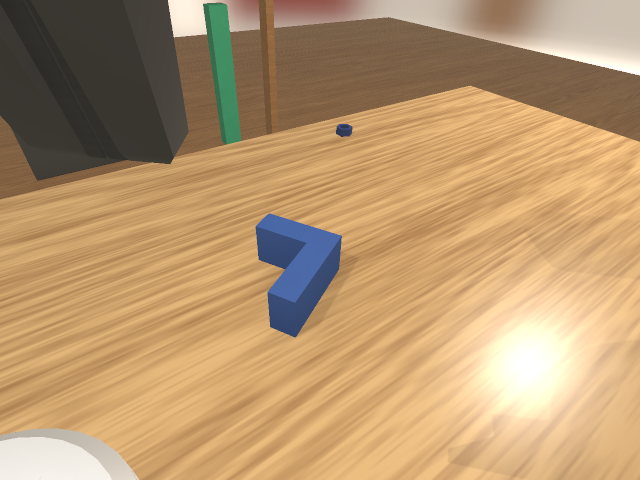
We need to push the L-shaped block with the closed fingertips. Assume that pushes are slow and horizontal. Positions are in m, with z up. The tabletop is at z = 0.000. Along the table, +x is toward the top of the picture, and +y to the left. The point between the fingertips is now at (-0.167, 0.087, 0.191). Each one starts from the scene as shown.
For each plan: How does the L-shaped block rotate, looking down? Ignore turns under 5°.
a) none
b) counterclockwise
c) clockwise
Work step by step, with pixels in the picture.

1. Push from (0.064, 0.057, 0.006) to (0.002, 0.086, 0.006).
Center of mass: (299, 265)
Path: (318, 227) to (280, 275)
Looking along the push, its line passes 0.014 m right of the center of mass.
Pushing on the right turns it counterclockwise.
Answer: b

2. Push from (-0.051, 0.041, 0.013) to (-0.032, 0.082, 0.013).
Center of mass: (299, 265)
Path: (342, 325) to (283, 301)
Looking along the push, its line passes 0.034 m left of the center of mass.
Pushing on the left turns it clockwise.
Answer: c

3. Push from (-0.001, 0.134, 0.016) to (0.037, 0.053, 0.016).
Center of mass: (299, 265)
Path: (215, 267) to (323, 238)
Looking along the push, its line passes 0.025 m left of the center of mass.
Pushing on the left turns it clockwise.
Answer: c

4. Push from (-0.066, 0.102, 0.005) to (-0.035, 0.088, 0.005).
Center of mass: (299, 265)
Path: (246, 350) to (274, 312)
The line of the push goes through the center of mass.
That leaves almost no lever to turn it.
Answer: a

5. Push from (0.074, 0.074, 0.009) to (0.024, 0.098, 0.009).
Center of mass: (299, 265)
Path: (299, 218) to (268, 253)
Looking along the push, its line passes 0.034 m right of the center of mass.
Pushing on the right turns it counterclockwise.
Answer: b

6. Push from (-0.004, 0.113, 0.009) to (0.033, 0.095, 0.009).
Center of mass: (299, 265)
Path: (244, 276) to (273, 246)
Looking along the push, its line passes 0.035 m left of the center of mass.
Pushing on the left turns it clockwise.
Answer: c
